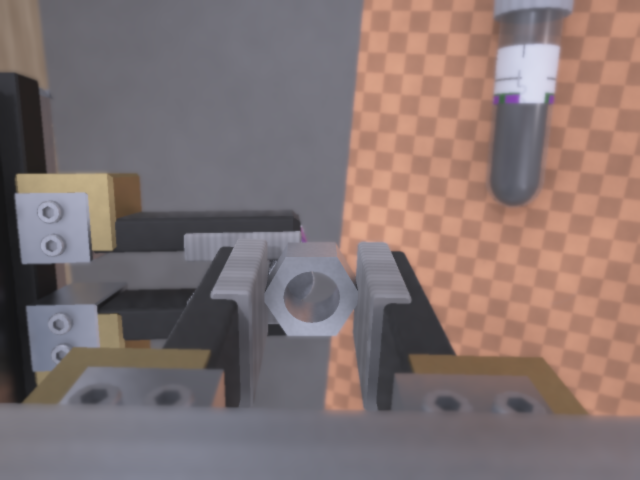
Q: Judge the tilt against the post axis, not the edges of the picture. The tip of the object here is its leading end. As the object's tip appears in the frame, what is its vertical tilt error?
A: Tip tilted up

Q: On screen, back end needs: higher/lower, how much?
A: Higher, 10°

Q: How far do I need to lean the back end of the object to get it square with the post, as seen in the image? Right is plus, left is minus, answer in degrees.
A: 4°

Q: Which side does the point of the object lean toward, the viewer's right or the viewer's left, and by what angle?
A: The viewer's right, 4°

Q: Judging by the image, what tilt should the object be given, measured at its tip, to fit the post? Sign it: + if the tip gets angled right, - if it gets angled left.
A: -4°

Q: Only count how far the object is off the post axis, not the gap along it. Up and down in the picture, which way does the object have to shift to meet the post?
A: Down

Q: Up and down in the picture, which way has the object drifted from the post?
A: Up

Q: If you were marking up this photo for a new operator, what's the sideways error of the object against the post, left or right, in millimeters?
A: Right, 5.0 mm
